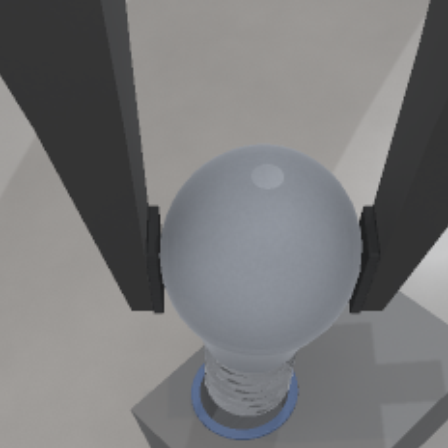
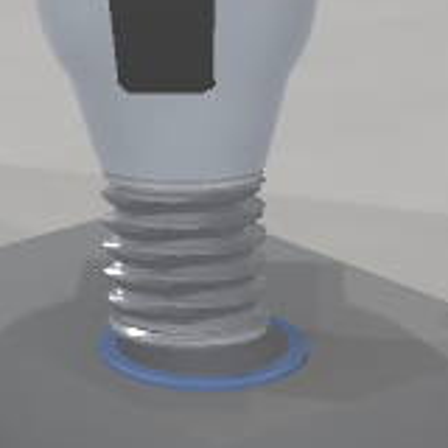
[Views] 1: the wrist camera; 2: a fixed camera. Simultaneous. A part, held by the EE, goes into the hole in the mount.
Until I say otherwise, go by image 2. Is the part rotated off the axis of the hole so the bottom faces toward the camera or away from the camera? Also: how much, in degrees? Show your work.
Bottom at (188, 328)
30 mm back along its center line: (180, 139)
If it were straight, that would be at (179, 145)
The difference has a component of 7.2 px away from the camera
At about 1.95 px/mm, that's 7.2 / 1.95 = 3.7 mm
Its top leans asin(3.7 / 30) = 7° that way, so its bottom points toward the camera
=> 7° toward

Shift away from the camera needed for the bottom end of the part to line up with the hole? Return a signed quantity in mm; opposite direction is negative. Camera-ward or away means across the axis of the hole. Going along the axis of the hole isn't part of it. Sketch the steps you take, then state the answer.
Image 2: bottom at (188, 328), hole at (202, 341)
Image 1: bottom at (247, 380), hole at (243, 389)
Let g be the gap along the axis, d the offset away from image 2's camera, and s the offset to the right in image 2
s ≈ -2.0 mm
In image 2 it looks 2.0 mm out along the axis: 0.93 g + 0.38 d = 2.0
In image 1 it looks 1.4 mm across the axis (right is positive): 1.0 d - 0.06 s = 1.4
Solving: g = 1.6 mm, d = 1.3 mm
=> -1.3
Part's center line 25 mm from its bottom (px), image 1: (251, 332)
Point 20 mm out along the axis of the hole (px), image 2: (196, 219)
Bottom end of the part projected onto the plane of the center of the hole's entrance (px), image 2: (189, 338)
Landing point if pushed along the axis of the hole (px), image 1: (247, 383)

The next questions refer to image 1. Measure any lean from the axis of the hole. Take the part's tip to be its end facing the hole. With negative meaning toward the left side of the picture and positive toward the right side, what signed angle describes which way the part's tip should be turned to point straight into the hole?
+7°

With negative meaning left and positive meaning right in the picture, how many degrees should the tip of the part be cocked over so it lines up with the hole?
7°
